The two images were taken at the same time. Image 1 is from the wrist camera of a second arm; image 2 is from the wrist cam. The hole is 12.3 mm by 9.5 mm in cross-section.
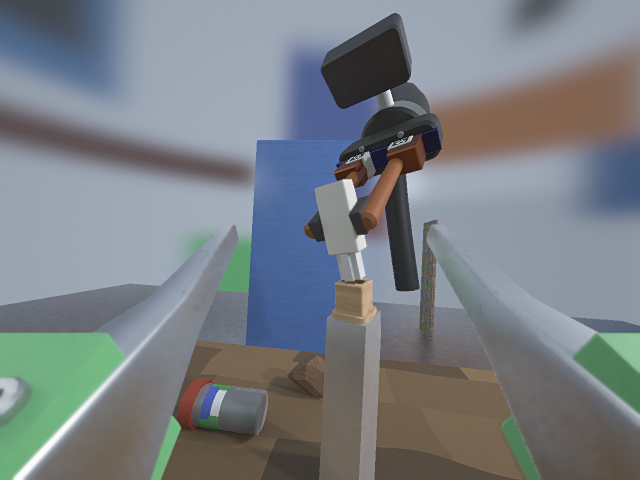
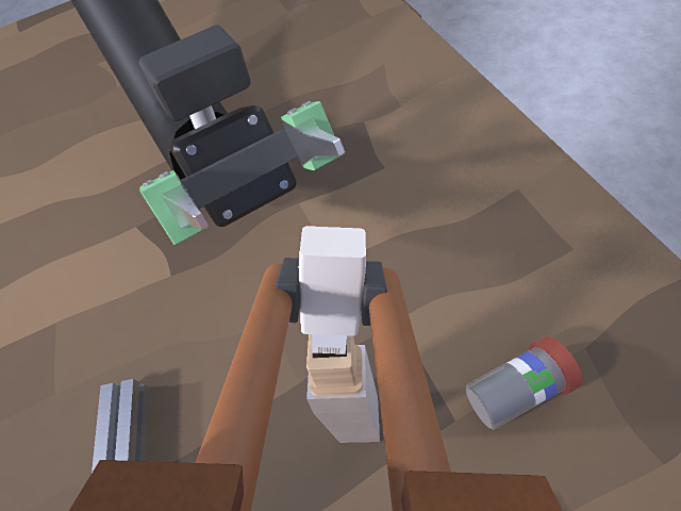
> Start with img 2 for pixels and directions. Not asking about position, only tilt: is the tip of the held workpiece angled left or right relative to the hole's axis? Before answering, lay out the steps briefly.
Tip at [329, 345]
50 mm back along its center line: [333, 245]
If it were straight, that would be at [301, 256]
The difference has a component of 33.4 px right
At about 3.66 px/mm, that's 33.4 / 3.66 = 9.1 mm
Its tail end leans asin(9.1 / 50) = 10° that way, so its tip points left
Final answer: left
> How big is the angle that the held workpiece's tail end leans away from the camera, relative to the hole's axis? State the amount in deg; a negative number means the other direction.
+1
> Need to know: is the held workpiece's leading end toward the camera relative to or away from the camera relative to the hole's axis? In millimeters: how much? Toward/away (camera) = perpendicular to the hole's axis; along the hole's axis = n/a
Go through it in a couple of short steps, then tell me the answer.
Img 2: tip at [329, 345], hole at [329, 348]
Img 1: tip at [353, 278], hole at [353, 281]
Let g be the gap along the axis, d the offset away from img 2's camera, and s the offset to the right in img 2
s ≈ 0.0 mm
In img 2 it looks 0.9 mm out along the axis: 0.49 g + 0.87 d = 0.9
In img 1 it looks 1.5 mm out along the axis: 0.96 g - 0.28 d + 0.04 s = 1.5
Solving: g = 1.6 mm, d = 0.1 mm
Final answer: away, 0.1 mm
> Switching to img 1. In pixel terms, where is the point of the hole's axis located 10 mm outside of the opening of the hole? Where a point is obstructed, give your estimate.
[353, 263]
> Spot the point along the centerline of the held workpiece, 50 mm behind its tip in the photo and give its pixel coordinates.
[333, 187]
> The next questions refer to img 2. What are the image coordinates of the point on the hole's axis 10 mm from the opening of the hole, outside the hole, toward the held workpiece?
[325, 334]
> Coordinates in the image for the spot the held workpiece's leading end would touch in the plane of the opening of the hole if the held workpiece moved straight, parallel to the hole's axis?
[329, 347]
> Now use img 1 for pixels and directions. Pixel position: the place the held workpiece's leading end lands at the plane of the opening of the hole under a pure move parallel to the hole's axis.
[353, 281]
